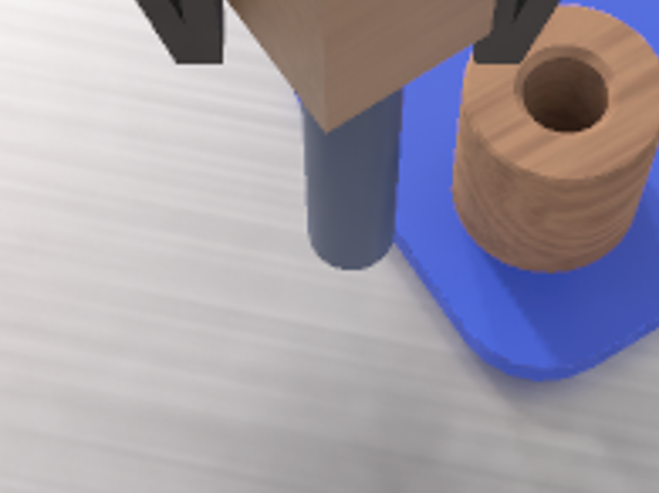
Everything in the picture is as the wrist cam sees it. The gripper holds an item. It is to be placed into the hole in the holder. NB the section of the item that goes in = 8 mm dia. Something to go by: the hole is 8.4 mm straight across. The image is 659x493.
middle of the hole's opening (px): (566, 90)
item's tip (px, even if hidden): (351, 232)
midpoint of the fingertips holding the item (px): (348, 39)
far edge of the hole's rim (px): (570, 53)
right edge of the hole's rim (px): (610, 95)
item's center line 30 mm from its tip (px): (352, 77)
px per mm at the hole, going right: 10.4
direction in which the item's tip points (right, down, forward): [-0.03, 0.33, 0.94]
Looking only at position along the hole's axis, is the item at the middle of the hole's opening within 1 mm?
yes
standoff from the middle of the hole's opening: 0.3 mm
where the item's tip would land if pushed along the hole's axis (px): (351, 233)
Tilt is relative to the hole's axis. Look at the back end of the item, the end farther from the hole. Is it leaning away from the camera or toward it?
Toward it
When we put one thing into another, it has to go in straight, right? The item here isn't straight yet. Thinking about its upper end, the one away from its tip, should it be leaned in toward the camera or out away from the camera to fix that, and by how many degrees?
Out away from the camera, 2.8 degrees.
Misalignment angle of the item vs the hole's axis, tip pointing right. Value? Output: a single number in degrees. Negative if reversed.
-0.5
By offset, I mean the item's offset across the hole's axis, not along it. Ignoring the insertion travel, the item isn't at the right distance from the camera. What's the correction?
Move it farther from the camera.
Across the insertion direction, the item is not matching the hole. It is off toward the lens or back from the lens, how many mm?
Toward the lens, 17.9 mm.
